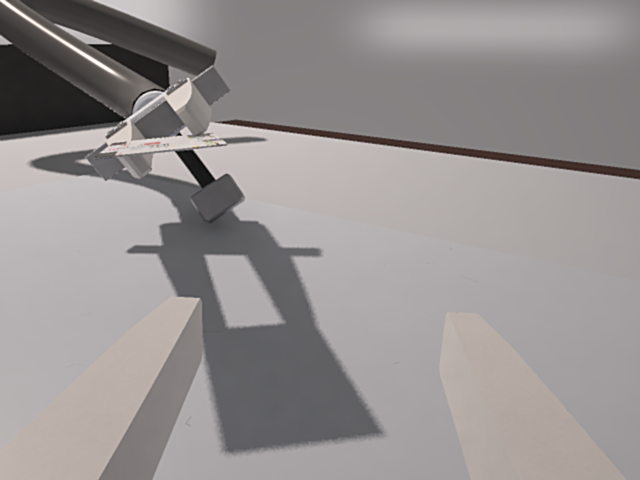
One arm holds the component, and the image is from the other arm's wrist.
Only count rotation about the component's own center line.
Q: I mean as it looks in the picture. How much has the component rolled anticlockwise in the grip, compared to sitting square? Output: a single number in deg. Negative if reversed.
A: -30

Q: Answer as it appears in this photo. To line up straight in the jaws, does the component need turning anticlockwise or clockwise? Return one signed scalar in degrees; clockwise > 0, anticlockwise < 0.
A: -30

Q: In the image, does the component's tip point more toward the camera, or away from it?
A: toward

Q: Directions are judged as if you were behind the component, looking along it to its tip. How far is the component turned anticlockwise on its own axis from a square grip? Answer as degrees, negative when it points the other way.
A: 30

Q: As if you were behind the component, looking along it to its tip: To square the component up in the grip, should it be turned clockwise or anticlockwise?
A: clockwise
